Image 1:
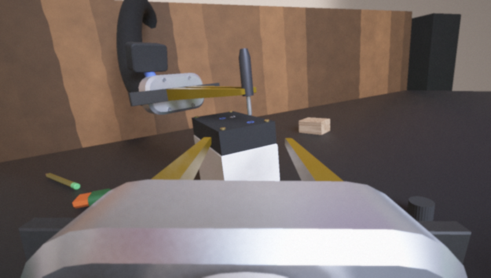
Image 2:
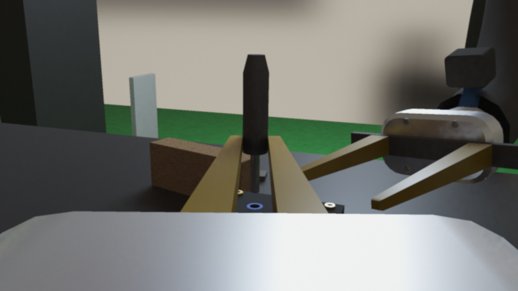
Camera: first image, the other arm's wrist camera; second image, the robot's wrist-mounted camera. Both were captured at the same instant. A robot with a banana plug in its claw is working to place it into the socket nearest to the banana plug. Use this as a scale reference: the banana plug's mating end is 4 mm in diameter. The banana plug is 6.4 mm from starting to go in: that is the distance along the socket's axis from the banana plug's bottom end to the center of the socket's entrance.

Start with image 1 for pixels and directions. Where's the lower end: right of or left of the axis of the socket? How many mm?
0.1 mm right

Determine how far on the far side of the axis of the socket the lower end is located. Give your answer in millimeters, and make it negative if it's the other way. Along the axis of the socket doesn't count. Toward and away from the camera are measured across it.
0.1

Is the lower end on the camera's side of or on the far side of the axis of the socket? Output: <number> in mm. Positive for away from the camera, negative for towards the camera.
0.1
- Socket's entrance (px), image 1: [250, 122]
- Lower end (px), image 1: [249, 115]
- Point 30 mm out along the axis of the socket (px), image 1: [247, 89]
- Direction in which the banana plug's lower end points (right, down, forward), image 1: [0.09, 0.96, 0.26]
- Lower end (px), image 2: [254, 192]
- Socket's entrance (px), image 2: [254, 206]
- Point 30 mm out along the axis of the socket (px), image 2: [255, 138]
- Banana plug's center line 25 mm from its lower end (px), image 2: [255, 135]
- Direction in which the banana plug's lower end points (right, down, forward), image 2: [-0.01, 0.97, 0.25]
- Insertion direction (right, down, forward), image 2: [-0.01, 0.97, 0.25]
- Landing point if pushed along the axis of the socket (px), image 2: [254, 206]
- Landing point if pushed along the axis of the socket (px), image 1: [250, 122]
